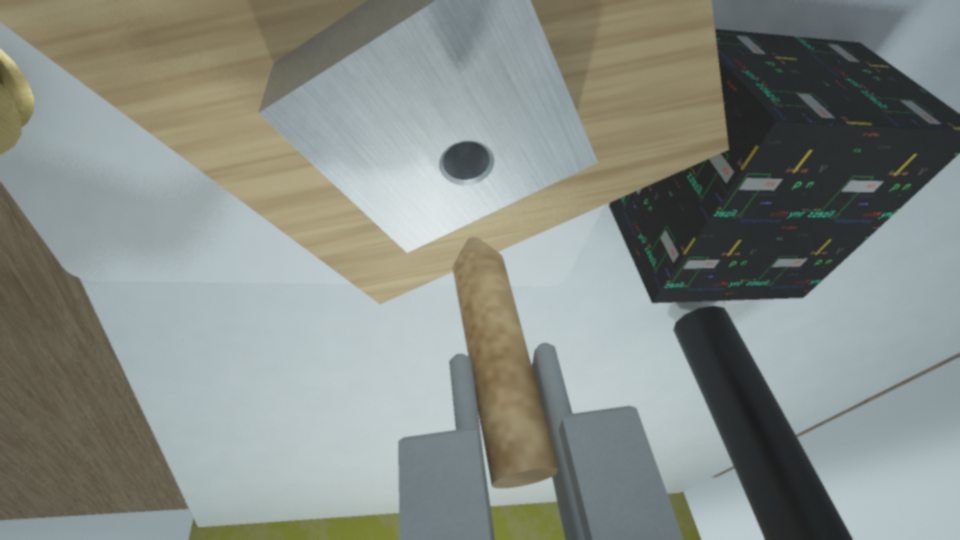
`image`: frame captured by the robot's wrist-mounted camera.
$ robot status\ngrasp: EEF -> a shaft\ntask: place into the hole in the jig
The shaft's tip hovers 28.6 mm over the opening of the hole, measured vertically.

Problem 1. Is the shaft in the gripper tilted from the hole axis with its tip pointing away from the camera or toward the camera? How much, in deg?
4° toward
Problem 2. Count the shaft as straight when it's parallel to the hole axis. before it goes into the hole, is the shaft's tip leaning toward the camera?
yes
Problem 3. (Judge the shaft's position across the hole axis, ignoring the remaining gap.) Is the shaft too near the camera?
No
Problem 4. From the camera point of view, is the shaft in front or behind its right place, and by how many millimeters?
Behind, 5.6 mm
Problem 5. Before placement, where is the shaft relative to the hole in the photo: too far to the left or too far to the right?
It's too far to the left.
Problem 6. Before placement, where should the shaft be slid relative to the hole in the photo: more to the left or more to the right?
It should be slid more to the right.
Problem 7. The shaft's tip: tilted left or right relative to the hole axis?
left
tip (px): [473, 241]
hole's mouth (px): [466, 163]
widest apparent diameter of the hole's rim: 48 px
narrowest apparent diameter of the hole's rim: 38 px
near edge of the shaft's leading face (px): [472, 237]
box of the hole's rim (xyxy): [443, 143, 490, 182]
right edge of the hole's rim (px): [490, 160]
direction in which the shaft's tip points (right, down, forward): [-0.19, -0.79, 0.58]
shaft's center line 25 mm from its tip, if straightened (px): [484, 312]
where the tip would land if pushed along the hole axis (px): [462, 178]
